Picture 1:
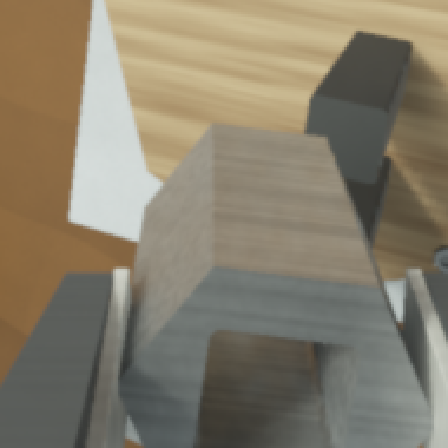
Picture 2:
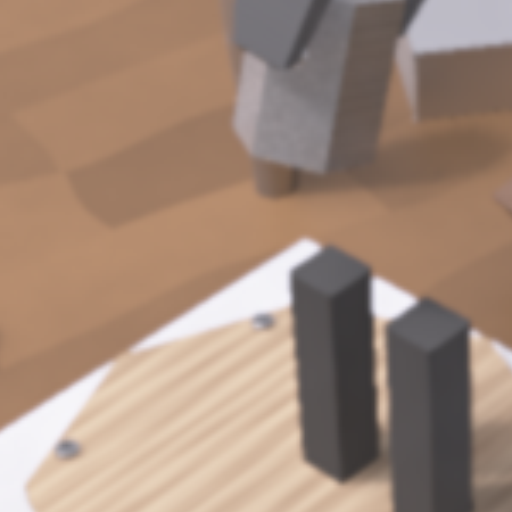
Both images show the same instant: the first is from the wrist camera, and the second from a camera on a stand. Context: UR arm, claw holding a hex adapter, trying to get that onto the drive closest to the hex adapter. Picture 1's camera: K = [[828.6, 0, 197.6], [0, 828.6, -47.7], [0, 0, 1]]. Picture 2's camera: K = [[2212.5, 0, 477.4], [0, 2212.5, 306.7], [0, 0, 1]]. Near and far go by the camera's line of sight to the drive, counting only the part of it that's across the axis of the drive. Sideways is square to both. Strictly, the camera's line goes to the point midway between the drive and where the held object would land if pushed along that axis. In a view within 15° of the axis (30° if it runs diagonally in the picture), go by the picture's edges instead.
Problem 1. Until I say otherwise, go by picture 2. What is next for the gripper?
Tilt the hex adapter's back end 13 deg left and 13 deg towards the camera, pivoting on its leading end. Move the hex adapter 3.6 mm right and 4.5 mm away from the camera. Then slide it straight on.
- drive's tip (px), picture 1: [342, 139]
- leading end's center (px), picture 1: [255, 220]
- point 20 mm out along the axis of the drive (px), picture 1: [320, 186]
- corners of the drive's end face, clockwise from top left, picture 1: [310, 93], [388, 111], [375, 185], [298, 166]
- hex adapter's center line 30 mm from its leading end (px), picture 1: [272, 379]
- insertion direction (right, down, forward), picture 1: [0.32, -0.12, 0.94]
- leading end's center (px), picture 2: [303, 145]
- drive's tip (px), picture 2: [330, 269]
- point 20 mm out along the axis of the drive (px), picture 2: [325, 188]
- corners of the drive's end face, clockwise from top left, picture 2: [285, 271], [329, 243], [374, 267], [330, 296]
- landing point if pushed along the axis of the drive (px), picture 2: [312, 284]
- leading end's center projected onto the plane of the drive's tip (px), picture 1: [307, 135]
